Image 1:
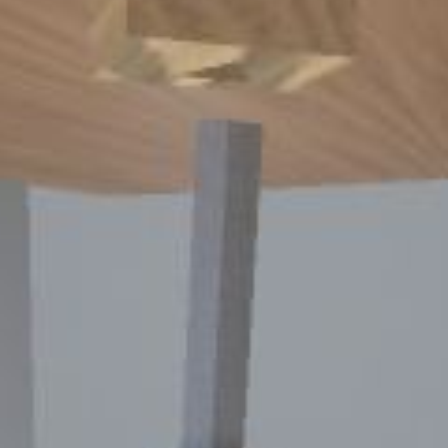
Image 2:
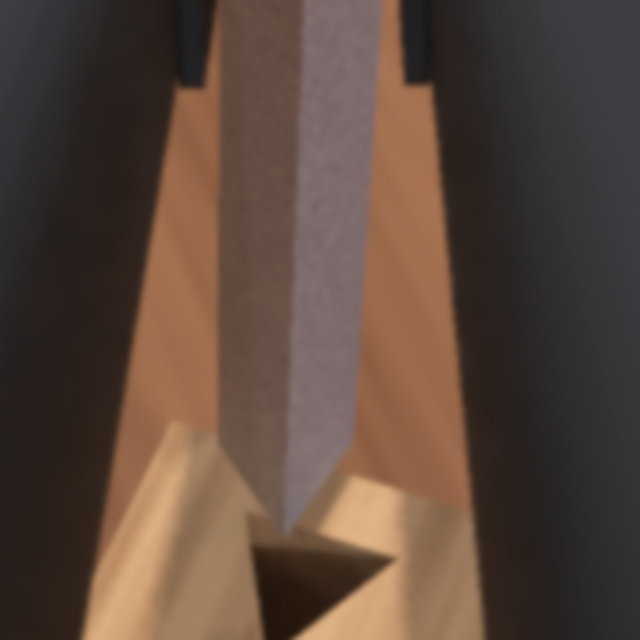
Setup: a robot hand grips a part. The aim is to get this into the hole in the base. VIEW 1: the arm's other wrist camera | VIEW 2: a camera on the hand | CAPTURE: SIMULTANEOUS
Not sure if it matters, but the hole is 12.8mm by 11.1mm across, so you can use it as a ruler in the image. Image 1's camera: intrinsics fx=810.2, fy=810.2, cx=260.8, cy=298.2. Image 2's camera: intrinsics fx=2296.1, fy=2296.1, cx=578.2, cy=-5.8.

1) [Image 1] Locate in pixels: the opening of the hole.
(220, 73)
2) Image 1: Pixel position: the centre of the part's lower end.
(229, 121)
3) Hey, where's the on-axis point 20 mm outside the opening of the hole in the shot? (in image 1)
(222, 210)
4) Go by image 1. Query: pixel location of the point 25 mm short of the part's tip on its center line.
(221, 283)
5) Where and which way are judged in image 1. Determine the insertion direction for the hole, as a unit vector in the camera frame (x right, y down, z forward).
[-0.01, -1.00, -0.03]
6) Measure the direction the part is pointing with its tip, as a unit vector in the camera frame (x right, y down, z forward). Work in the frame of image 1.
[0.06, -0.98, -0.17]
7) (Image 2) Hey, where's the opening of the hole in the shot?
(303, 575)
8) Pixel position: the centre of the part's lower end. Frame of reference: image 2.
(284, 473)
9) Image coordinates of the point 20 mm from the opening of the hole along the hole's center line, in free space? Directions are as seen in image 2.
(289, 441)
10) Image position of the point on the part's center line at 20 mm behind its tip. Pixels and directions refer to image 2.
(291, 297)
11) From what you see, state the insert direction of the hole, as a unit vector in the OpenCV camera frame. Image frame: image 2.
[-0.04, 0.66, 0.75]
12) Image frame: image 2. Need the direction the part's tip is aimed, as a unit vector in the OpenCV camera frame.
[-0.11, 0.75, 0.65]
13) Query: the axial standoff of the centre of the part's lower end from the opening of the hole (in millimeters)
6 mm
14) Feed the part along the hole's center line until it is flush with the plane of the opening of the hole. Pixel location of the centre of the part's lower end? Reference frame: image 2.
(289, 512)
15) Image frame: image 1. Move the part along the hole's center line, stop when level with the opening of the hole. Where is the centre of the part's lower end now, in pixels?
(229, 82)
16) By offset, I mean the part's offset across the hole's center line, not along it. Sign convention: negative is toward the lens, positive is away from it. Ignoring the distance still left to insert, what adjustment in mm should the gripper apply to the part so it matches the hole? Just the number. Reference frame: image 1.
-5
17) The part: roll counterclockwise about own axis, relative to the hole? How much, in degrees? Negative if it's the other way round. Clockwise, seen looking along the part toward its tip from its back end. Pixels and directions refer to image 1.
21.6
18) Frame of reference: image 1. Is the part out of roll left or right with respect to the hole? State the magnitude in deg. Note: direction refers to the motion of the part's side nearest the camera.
Left, 21.6 degrees
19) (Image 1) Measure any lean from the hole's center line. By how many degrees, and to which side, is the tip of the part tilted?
4.0° to the right
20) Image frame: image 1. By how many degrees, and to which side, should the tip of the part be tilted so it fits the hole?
4.0° to the left
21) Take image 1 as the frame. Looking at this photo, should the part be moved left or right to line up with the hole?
It should be moved left.
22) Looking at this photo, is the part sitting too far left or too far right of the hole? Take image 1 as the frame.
It's sitting too far right.
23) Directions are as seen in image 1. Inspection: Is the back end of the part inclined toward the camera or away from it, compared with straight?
The back end is inclined 7.9° away from the camera.
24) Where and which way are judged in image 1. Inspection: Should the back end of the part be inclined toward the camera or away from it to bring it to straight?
The back end should be inclined 7.9° toward the camera.
